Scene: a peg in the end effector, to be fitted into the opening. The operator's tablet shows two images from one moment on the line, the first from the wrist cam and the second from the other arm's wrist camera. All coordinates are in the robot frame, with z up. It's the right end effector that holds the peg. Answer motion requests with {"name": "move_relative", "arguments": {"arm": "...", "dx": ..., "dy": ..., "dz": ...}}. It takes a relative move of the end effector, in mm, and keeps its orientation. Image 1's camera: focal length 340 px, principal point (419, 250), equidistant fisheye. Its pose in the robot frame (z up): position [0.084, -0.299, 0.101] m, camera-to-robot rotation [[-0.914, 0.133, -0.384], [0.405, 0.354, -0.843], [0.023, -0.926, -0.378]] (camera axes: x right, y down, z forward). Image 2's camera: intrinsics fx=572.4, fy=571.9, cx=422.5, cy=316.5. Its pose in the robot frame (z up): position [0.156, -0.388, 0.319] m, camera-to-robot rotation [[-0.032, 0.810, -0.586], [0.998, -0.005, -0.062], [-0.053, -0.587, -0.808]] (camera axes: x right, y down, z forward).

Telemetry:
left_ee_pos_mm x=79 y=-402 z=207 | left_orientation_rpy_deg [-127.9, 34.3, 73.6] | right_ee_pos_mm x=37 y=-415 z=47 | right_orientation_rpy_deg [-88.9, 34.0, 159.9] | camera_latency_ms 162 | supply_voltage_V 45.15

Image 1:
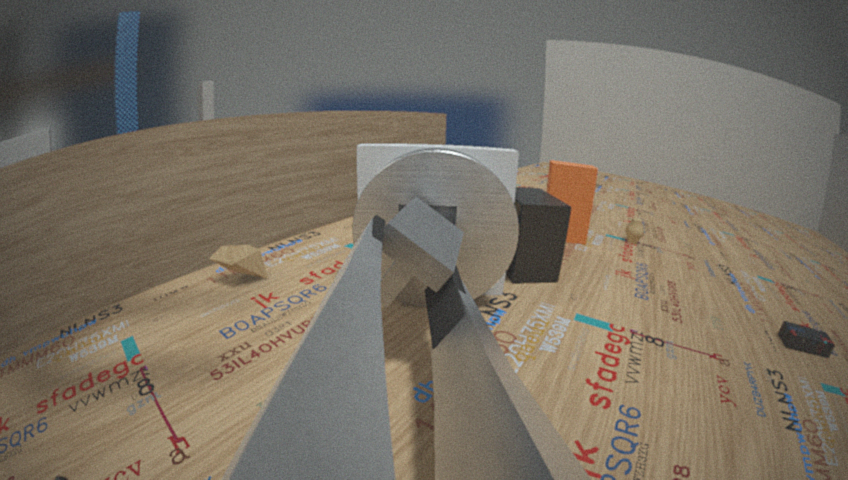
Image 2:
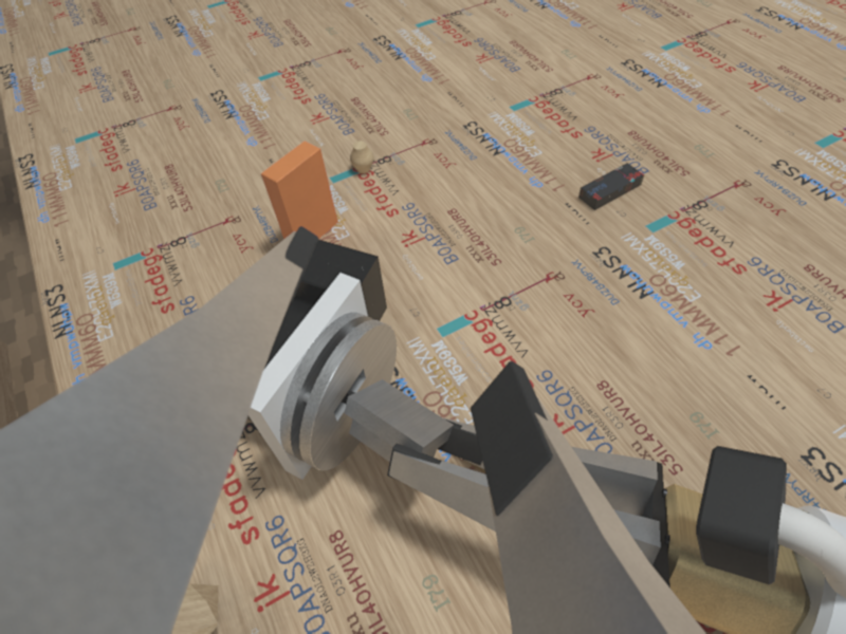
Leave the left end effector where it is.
{"name": "move_relative", "arguments": {"arm": "left", "dx": 0, "dy": 0, "dz": 0}}
